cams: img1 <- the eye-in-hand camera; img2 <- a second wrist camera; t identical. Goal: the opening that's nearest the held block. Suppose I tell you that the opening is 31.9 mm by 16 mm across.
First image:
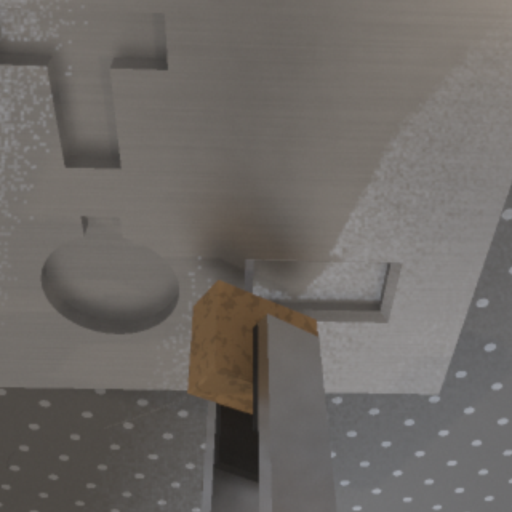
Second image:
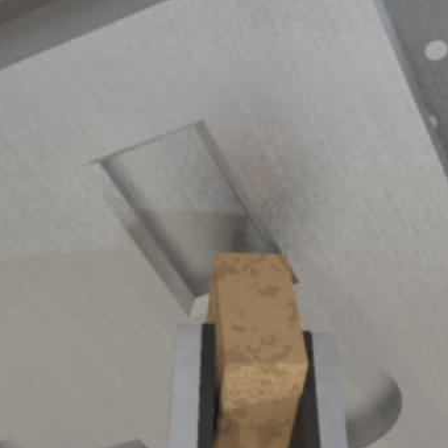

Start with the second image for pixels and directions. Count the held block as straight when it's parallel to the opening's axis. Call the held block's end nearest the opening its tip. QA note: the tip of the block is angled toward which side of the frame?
Left
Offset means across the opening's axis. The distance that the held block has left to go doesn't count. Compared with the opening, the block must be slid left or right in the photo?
Left
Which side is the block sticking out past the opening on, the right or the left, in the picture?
right
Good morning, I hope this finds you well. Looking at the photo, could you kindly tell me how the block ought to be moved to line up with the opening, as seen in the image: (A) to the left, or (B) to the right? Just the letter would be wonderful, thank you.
A
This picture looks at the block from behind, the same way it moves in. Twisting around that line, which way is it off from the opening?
Clockwise.
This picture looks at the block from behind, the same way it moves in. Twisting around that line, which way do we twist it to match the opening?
Counterclockwise.
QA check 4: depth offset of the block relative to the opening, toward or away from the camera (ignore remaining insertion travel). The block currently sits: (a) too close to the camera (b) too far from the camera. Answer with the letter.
b
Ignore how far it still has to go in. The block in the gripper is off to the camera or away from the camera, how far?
Away from the camera, 13.4 mm.
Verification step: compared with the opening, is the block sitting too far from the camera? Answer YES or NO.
YES
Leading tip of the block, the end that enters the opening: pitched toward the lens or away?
Away
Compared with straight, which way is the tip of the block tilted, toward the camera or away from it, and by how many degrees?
Away from the camera, 3.4°
